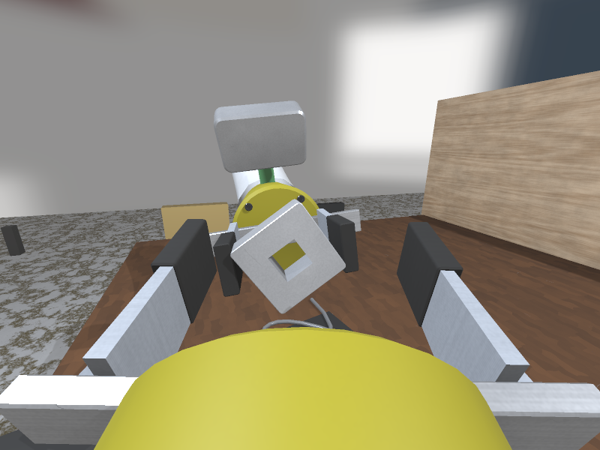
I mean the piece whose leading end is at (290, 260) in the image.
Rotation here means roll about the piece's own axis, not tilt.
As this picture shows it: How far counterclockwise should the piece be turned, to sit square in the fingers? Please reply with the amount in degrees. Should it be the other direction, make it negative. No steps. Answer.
-28
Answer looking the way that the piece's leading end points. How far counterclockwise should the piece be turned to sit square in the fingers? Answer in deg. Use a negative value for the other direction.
28
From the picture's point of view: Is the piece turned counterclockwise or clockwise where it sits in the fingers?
counterclockwise
